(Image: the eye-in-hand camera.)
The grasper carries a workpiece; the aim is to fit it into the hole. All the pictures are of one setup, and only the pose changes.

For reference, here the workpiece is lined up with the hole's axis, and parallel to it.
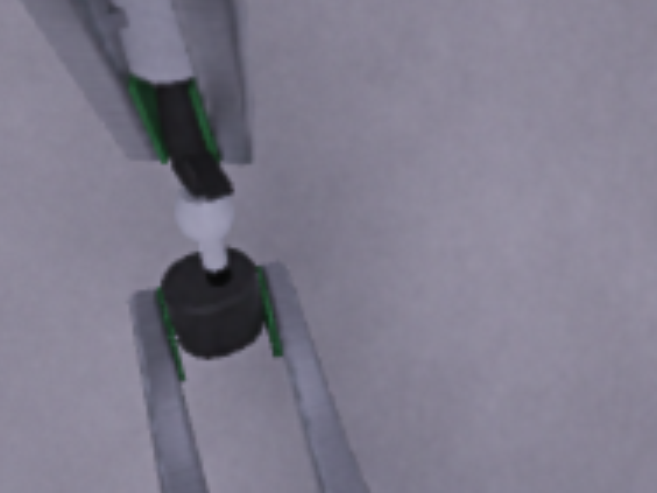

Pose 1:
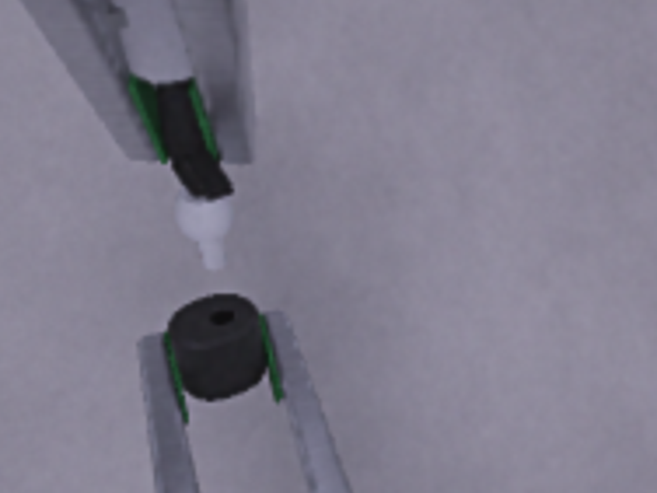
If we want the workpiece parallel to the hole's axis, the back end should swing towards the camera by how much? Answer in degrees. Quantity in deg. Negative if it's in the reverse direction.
-12.3

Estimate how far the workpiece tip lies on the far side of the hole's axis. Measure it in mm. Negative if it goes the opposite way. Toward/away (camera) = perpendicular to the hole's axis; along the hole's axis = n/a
-2.9
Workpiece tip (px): [215, 261]

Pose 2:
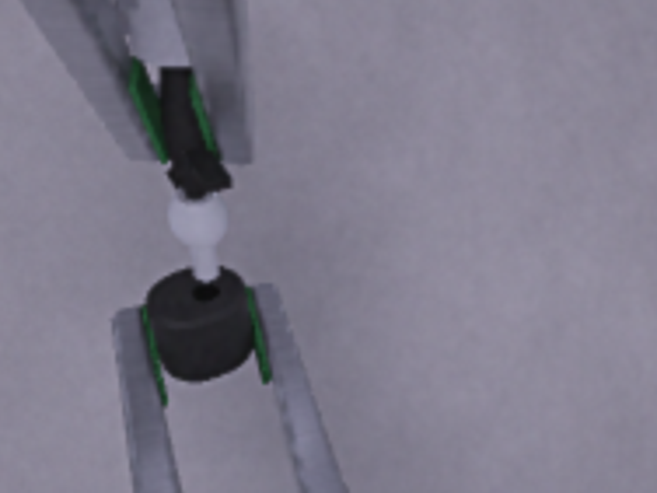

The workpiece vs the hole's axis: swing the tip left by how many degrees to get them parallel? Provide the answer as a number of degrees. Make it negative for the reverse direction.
-1.9

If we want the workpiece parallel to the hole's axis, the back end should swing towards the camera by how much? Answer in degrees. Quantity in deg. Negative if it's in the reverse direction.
-0.7

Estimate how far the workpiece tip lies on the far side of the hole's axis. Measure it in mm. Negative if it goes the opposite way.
2.3
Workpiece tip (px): [206, 272]

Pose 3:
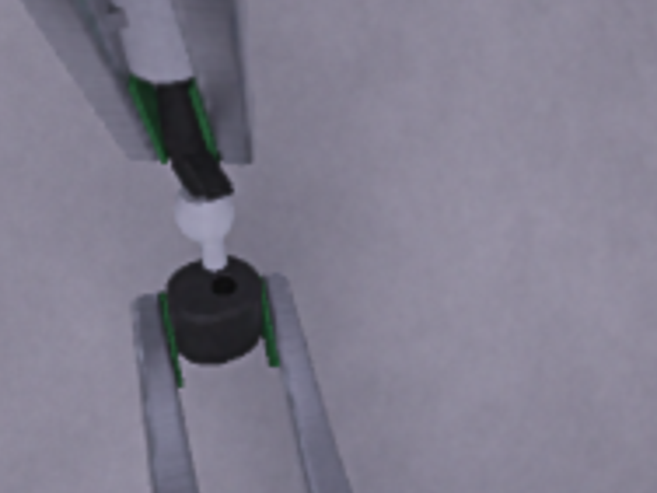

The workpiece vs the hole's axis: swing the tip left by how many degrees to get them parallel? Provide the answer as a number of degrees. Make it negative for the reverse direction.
5.4

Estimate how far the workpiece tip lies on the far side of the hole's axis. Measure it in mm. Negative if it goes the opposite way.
0.6
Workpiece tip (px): [215, 261]
